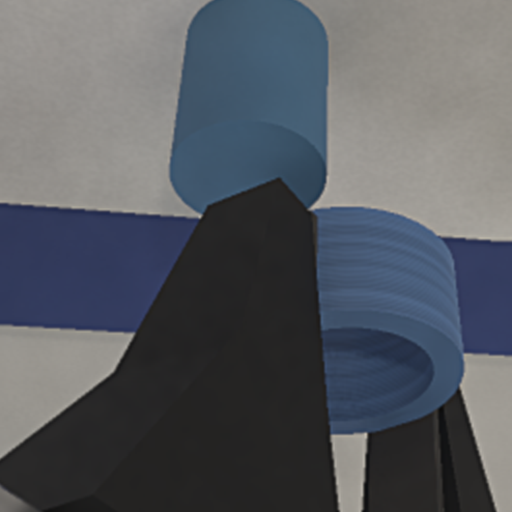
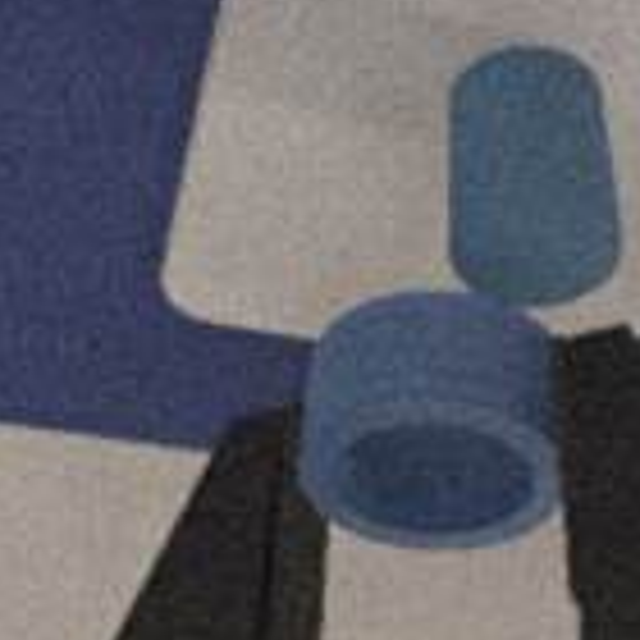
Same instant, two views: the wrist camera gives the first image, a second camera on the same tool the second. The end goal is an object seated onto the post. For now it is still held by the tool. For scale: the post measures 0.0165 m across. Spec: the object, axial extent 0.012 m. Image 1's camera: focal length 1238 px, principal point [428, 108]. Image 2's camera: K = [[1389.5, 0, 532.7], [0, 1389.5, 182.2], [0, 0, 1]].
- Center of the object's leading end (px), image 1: [341, 274]
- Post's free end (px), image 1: [248, 175]
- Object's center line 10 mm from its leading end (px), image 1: [343, 356]
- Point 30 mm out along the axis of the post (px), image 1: [230, 426]
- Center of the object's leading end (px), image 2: [440, 369]
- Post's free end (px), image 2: [536, 251]
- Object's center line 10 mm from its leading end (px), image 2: [434, 459]
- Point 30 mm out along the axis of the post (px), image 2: [556, 530]
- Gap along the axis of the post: 7 mm
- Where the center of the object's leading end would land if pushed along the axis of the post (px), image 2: [440, 311]
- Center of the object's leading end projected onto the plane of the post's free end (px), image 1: [341, 222]
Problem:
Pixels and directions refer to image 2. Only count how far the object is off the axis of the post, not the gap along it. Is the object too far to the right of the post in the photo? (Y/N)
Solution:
N
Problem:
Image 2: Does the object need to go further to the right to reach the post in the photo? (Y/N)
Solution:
Y
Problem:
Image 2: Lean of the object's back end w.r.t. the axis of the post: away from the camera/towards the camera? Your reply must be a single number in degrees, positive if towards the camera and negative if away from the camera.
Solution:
-1
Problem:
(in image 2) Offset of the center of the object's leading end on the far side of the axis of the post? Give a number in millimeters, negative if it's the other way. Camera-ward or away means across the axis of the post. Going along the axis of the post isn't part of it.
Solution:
8
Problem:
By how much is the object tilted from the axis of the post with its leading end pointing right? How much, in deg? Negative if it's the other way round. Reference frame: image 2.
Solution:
3
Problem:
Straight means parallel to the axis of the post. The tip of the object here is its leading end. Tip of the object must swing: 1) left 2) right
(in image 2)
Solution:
1
